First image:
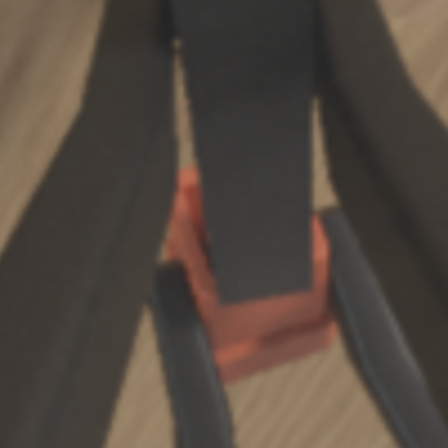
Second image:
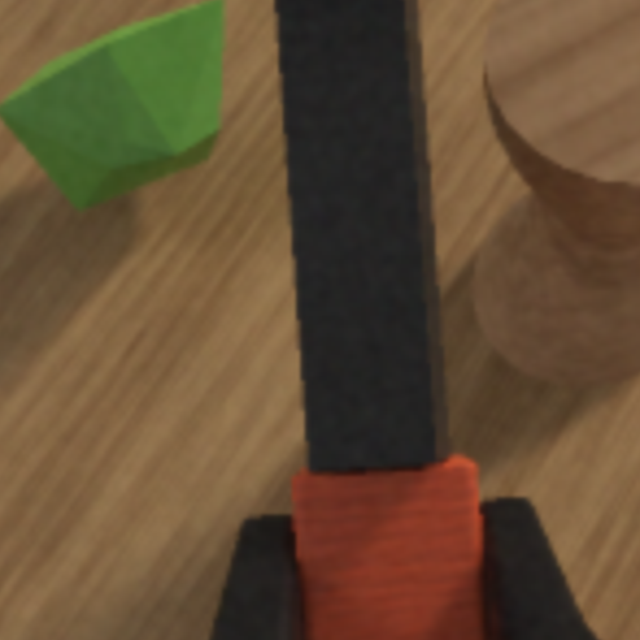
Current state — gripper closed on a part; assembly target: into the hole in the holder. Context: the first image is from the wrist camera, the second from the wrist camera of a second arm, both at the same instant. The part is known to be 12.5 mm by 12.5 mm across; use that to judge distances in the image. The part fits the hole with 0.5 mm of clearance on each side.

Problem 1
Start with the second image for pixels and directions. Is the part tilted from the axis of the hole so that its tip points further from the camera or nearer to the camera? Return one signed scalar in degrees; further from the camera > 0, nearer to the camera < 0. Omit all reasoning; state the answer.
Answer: 0
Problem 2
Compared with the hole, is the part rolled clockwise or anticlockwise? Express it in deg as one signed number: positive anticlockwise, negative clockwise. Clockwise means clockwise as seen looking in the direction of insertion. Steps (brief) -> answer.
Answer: Across its tip, its midline runs from [321, 470] to [444, 462]
Matched to the hole, that would run from [319, 470] to [444, 461]
So it's rolled about 9° clockwise
So: -9
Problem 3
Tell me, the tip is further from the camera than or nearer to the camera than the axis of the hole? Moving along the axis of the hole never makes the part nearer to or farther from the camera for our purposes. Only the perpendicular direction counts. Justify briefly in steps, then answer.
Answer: The second image: tip at [382, 466], hole at [383, 465]
The first image: tip at [256, 254], hole at [242, 214]
Let g be the gap along the axis, d the offset away from the second image's camera, and s the offset to the right in the second image
s ≈ -0.1 mm
In the second image it looks -0.1 mm out along the axis: 1.0 g + 0.04 d = -0.1
In the first image it looks -5.4 mm out along the axis: 0.39 g + 0.9 d + 0.22 s = -5.4
Solving: g = 0.1 mm, d = -6.0 mm
So: Nearer
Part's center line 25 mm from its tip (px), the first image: [250, 175]
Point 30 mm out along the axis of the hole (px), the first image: [232, 114]
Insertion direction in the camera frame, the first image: [0.08, 0.59, 0.80]
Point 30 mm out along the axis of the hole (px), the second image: [362, 180]
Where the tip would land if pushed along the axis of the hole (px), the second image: [382, 467]
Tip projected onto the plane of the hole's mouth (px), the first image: [256, 255]
